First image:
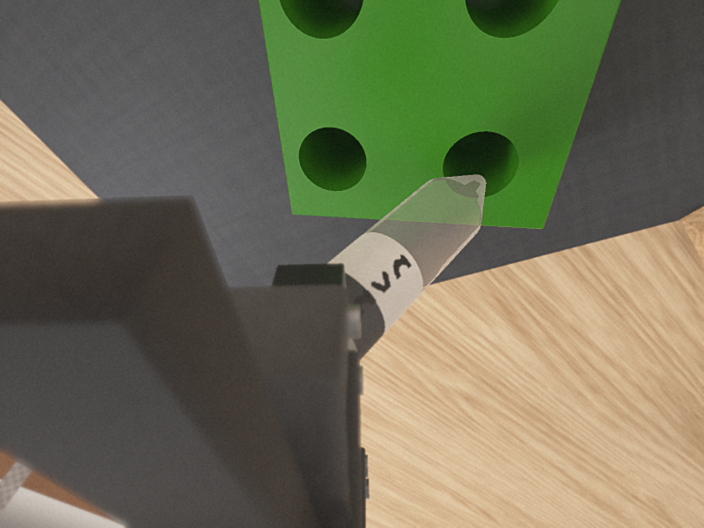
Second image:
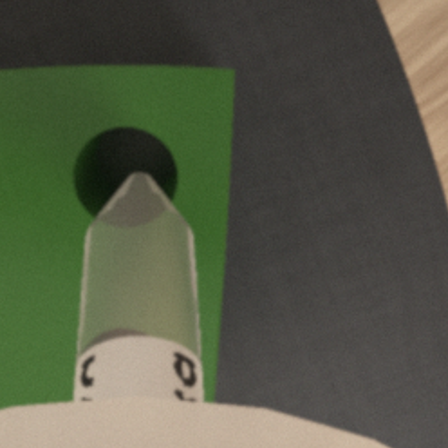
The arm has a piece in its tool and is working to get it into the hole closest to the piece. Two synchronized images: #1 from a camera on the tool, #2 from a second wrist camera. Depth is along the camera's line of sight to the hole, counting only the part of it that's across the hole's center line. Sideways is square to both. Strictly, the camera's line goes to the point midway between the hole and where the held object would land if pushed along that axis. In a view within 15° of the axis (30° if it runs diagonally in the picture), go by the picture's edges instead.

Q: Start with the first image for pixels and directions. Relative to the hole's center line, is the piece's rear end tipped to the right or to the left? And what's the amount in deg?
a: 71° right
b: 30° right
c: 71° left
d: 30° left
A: d

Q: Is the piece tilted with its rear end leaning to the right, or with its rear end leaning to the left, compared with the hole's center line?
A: Left

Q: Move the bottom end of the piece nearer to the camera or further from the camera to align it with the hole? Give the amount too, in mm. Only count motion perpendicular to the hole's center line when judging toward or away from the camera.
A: Nearer, 3.4 mm

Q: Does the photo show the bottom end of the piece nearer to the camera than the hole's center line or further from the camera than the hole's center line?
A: Further
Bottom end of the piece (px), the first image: (478, 182)
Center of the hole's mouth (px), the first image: (479, 166)
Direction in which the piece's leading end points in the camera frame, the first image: [0.64, -0.55, 0.54]
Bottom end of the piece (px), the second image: (139, 181)
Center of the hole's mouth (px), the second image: (125, 177)
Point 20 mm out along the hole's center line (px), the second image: (117, 191)
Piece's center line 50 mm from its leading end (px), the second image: (138, 360)
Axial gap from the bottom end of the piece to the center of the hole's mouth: 4.2 mm
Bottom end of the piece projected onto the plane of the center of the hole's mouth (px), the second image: (140, 179)
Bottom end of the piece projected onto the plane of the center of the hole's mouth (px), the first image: (477, 176)
